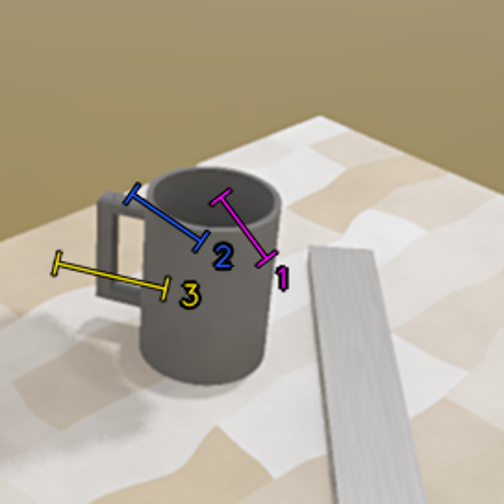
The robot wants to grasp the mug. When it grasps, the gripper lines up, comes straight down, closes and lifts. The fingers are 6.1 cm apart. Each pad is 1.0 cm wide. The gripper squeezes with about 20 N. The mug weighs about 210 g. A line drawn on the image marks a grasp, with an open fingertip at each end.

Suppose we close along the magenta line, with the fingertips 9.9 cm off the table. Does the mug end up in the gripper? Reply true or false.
false
